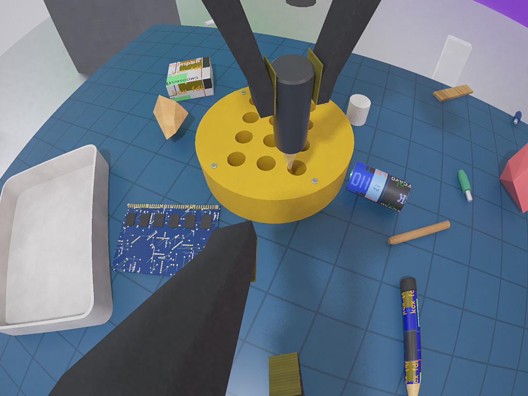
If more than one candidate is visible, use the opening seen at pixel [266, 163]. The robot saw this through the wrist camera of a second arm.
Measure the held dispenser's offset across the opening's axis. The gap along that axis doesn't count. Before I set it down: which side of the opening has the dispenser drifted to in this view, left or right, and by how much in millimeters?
Right, 17 millimeters
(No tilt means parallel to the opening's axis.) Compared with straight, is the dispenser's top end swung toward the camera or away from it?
The top end is swung toward the camera.
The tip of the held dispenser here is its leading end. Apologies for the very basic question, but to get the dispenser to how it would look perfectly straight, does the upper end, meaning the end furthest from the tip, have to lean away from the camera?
Yes
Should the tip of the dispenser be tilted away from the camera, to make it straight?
No
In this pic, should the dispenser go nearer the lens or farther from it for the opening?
Farther
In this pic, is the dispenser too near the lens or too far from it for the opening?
Too near
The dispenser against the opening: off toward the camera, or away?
toward the camera
